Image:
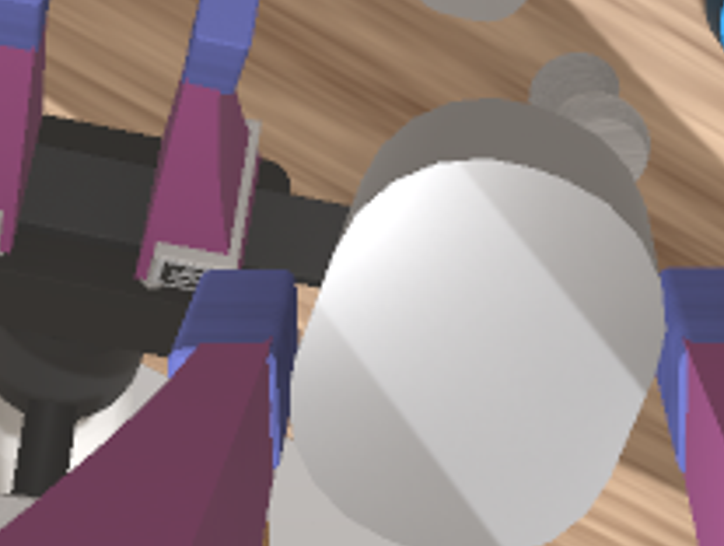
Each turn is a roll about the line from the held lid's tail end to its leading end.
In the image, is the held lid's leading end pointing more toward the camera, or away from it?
away

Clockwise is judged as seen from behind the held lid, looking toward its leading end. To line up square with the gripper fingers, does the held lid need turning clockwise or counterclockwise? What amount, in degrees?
counterclockwise, 21.3 deg

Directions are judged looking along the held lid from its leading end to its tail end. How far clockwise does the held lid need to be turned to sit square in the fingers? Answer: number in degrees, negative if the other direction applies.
+21.3

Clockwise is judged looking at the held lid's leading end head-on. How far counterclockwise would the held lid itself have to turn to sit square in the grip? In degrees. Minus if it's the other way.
-21.3
